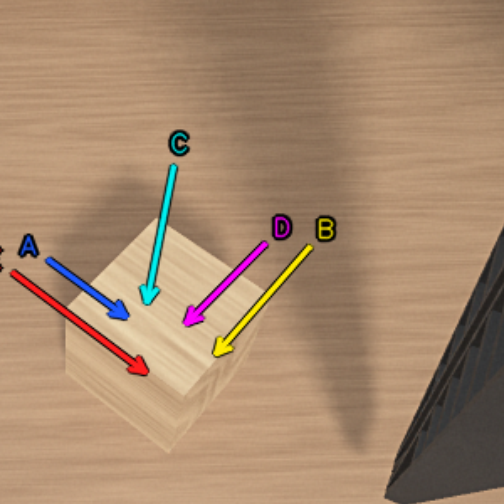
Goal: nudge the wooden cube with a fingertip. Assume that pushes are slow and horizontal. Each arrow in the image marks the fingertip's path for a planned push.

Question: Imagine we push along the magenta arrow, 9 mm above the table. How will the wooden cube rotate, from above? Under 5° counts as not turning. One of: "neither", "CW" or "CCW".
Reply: neither
